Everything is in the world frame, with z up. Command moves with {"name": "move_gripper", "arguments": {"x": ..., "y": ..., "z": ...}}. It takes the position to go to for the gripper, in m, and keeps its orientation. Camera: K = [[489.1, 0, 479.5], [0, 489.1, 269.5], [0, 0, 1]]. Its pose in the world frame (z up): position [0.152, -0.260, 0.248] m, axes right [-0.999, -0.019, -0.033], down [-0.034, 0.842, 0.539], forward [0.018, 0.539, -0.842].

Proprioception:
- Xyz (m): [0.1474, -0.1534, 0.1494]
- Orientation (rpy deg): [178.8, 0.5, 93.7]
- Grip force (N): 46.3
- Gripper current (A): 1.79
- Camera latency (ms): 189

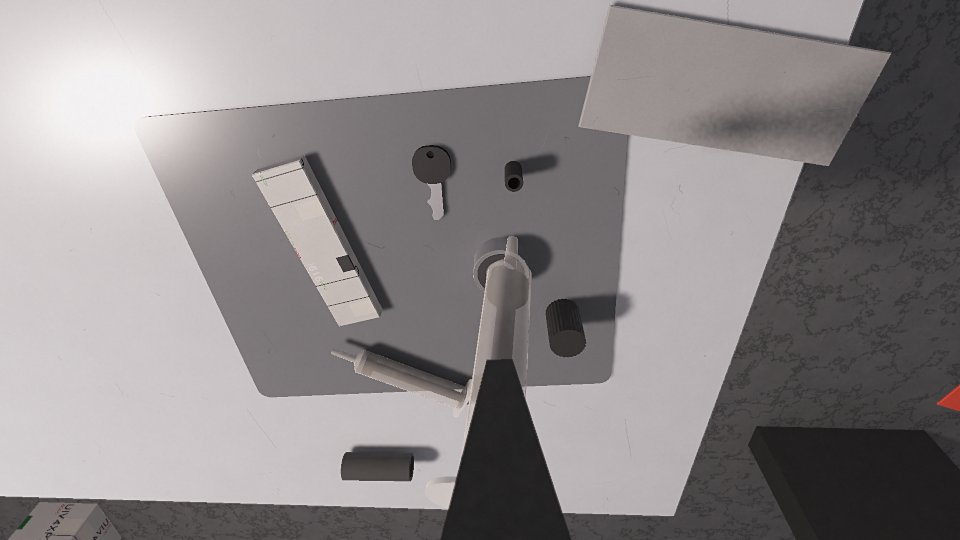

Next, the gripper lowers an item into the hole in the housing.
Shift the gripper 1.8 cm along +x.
{"name": "move_gripper", "arguments": {"x": 0.1654, "y": -0.1534, "z": 0.1494}}
